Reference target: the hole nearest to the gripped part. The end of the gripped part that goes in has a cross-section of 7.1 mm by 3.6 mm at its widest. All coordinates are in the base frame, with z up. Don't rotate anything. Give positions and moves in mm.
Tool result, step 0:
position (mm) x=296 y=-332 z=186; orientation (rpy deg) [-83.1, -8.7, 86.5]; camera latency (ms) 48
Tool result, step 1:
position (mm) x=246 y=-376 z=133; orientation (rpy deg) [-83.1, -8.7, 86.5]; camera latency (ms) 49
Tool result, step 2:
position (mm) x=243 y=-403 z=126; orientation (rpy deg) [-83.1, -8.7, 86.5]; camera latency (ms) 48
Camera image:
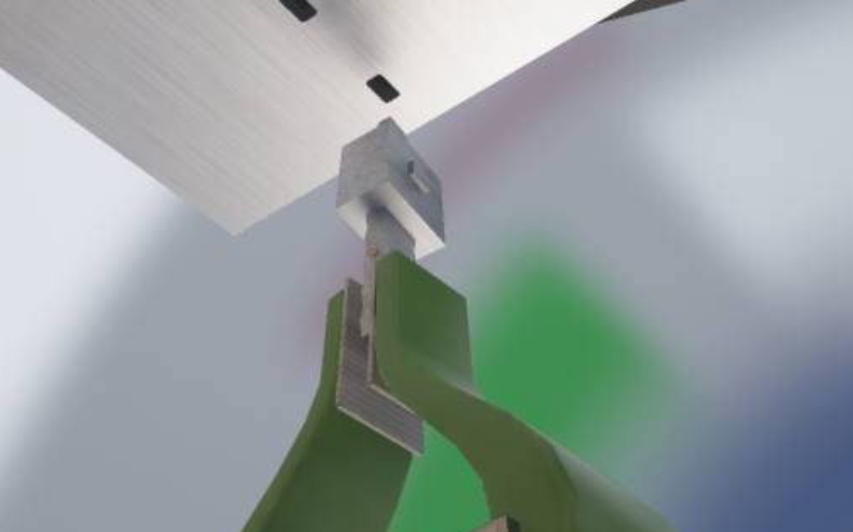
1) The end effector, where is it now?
x=243 y=-403 z=126

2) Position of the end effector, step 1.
x=246 y=-376 z=133
